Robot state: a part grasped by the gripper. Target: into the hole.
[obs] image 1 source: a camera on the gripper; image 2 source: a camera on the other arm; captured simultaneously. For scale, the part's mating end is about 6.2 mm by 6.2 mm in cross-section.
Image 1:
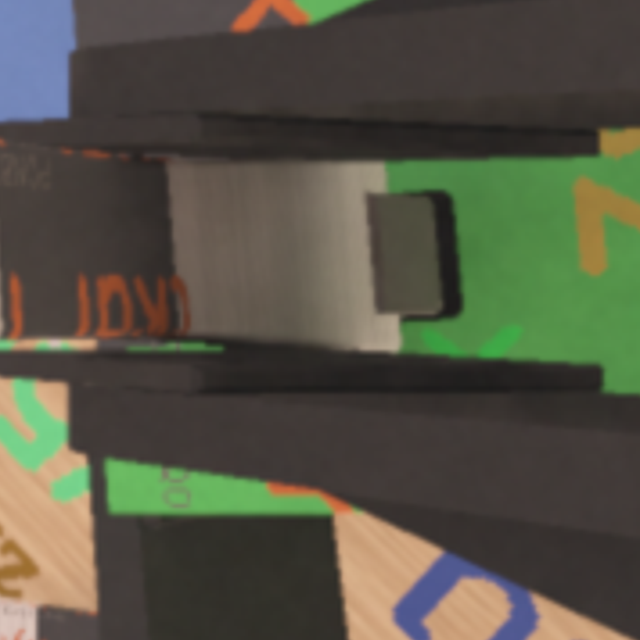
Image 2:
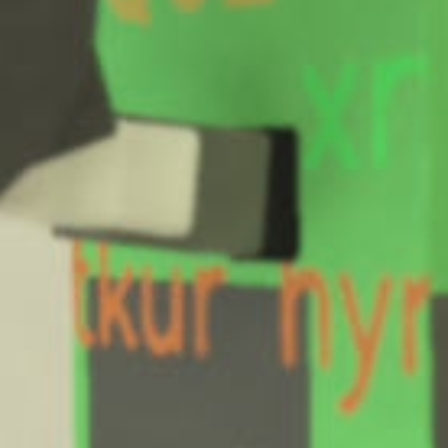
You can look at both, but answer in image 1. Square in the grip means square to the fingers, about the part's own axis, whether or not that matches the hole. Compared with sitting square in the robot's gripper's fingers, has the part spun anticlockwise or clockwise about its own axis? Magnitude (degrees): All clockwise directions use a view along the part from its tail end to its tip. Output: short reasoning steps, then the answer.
Across its tip, its midline runs from (375, 200) to (385, 316)
Square in the fingers, that would run from (379, 200) to (380, 316)
So it's rolled about 5° anticlockwise
=> Anticlockwise, 5°

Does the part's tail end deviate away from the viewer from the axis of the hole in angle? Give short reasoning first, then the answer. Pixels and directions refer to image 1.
If it were straight, the part would be seen about 26° from end-on
It's seen about 19° from end-on
Its tail end leans 26 - 19 = 7° toward the viewer, so its tip points away from the viewer
=> No

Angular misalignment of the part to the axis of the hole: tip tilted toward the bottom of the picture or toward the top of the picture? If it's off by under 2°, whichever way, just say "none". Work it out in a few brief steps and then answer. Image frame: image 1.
Tip at (380, 258)
30 mm back along its center line: (141, 249)
If it were straight, that would be at (73, 253)
The difference has a component of 5.2 px toward the top of the picture
At about 22.0 px/mm, that's 5.2 / 22.0 = 0.2 mm
Its tail end leans asin(0.2 / 30) = 0° that way
=> none

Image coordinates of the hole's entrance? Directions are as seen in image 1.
(395, 257)

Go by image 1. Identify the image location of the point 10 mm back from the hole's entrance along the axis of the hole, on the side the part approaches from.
(304, 256)

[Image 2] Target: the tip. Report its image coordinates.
(232, 195)

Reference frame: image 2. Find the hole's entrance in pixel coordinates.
(261, 194)

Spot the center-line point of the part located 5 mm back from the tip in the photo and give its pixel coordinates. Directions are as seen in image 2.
(146, 183)

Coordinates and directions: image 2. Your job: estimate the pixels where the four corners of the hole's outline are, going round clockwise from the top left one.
(225, 130), (298, 127), (299, 261), (227, 259)

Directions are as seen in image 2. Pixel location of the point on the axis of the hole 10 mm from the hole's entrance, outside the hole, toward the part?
(87, 195)

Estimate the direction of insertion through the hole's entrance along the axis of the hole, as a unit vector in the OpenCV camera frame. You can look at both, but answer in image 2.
[0.93, 0.01, 0.36]

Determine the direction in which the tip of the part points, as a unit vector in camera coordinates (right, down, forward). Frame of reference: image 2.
[0.93, 0.13, 0.35]

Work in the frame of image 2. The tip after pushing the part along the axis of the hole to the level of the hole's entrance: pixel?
(262, 195)

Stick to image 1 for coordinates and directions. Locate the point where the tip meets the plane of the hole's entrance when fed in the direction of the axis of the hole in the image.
(395, 258)
